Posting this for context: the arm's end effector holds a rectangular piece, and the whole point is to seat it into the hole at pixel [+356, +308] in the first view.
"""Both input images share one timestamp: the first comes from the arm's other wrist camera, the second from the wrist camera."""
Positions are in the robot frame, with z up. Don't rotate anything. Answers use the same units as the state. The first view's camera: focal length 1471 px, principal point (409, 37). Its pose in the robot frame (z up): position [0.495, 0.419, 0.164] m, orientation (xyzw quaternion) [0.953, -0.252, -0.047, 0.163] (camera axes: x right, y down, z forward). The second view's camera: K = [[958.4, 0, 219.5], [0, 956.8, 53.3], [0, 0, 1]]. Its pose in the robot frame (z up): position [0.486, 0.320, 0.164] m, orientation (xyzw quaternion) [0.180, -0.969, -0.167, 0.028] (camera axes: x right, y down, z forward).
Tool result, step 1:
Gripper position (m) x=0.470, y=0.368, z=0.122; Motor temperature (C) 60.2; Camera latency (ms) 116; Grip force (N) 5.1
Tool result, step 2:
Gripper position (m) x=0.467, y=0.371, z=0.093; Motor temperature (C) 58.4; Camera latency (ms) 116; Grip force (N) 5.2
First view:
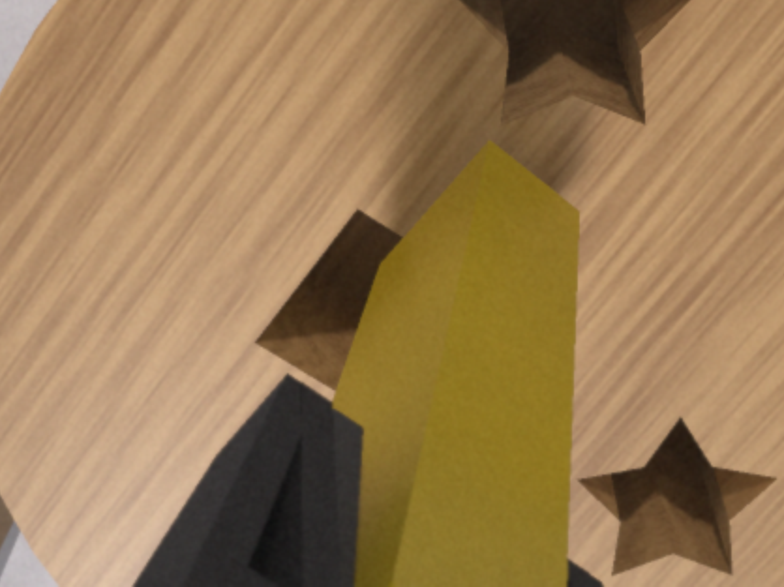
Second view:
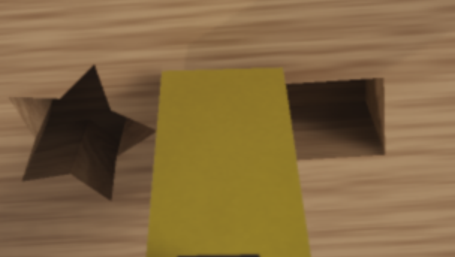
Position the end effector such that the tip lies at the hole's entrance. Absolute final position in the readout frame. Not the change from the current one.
x=0.454, y=0.369, z=0.092
